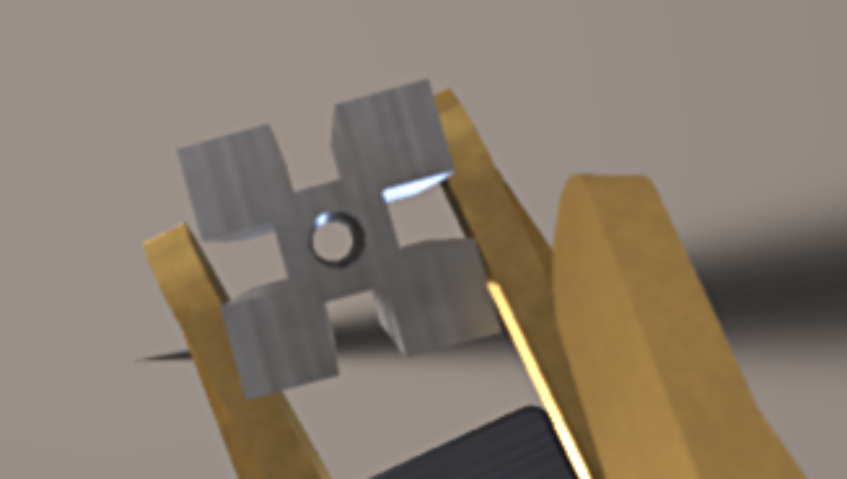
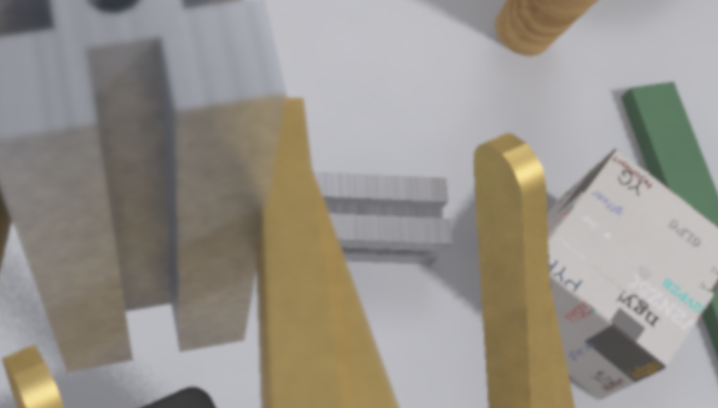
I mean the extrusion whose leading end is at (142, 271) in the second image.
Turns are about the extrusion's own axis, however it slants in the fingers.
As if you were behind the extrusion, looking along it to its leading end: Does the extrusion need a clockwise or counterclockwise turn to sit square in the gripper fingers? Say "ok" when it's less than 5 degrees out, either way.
clockwise
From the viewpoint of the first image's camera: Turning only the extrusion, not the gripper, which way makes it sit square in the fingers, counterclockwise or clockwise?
counterclockwise
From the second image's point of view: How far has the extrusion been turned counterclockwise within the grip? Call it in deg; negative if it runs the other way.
12
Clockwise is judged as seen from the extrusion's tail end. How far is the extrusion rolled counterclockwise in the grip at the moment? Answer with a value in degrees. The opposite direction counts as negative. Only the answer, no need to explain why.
12
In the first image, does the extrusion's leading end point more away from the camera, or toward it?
toward
